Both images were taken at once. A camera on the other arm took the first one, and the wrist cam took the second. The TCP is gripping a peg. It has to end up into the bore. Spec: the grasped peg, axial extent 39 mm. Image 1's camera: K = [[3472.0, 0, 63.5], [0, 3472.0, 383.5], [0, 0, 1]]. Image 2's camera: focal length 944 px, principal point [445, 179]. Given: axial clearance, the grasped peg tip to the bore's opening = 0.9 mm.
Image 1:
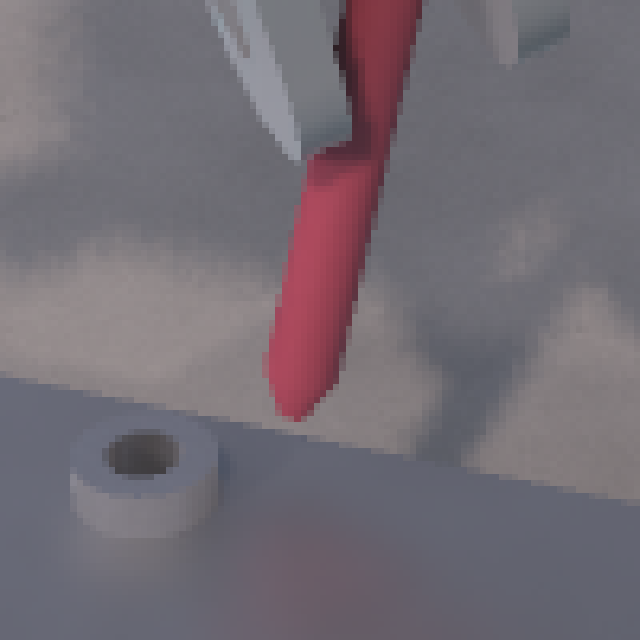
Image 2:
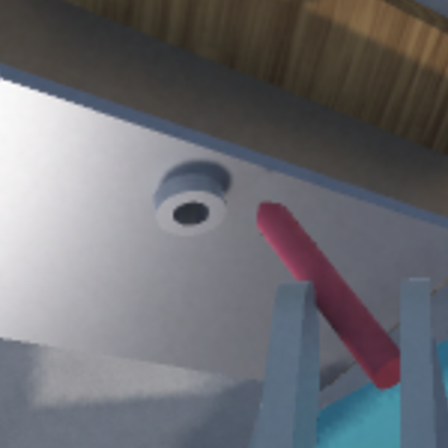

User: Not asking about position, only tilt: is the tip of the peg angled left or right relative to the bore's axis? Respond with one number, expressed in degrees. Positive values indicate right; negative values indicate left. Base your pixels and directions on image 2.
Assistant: -17
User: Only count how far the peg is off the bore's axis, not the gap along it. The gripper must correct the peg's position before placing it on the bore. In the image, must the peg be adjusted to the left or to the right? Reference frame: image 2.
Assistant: To the left
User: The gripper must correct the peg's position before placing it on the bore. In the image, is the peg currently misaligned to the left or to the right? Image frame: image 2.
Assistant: To the right
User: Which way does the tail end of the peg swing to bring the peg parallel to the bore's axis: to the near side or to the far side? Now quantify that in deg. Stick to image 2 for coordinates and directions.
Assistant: Far side, 11 deg
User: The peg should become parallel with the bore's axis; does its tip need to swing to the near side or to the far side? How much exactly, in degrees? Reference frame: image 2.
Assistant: Near side, 11 deg
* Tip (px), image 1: [291, 415]
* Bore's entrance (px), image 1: [143, 454]
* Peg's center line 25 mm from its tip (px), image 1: [367, 78]
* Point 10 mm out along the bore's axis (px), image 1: [134, 334]
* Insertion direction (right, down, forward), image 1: [0.08, 0.83, 0.55]
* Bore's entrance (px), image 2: [191, 213]
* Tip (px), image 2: [263, 206]
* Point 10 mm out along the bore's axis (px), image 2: [198, 266]
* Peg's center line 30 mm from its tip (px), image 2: [358, 329]
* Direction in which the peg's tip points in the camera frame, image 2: [-0.55, -0.53, 0.65]
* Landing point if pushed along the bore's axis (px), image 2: [262, 202]
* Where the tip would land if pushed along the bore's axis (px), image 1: [292, 425]
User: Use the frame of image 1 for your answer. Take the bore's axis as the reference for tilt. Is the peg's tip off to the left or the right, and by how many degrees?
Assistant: The left, 15°
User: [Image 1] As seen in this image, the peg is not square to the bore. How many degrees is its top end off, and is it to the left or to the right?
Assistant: 15 degrees, to the right
